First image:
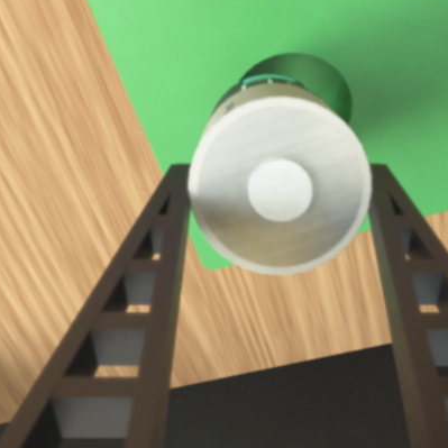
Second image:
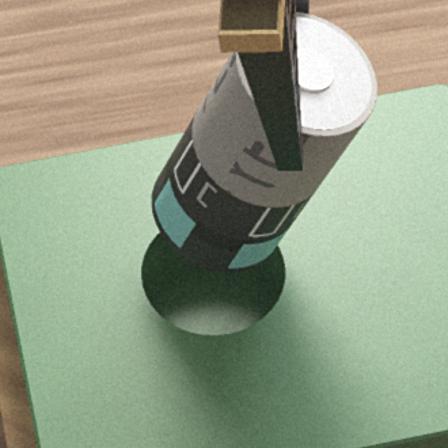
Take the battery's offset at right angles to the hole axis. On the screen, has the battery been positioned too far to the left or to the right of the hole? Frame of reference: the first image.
It has been positioned too far to the left.
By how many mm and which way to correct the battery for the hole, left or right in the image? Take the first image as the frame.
7.0 mm right
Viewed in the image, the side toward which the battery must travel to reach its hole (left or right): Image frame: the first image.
Right
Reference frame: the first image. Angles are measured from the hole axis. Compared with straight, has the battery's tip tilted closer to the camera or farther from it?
Farther from the camera.
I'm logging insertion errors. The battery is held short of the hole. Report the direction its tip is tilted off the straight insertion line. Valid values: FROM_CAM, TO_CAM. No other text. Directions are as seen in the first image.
FROM_CAM
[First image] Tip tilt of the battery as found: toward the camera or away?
As found, the tip is tilted 20° away from the camera.
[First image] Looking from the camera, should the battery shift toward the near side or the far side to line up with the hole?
Far side
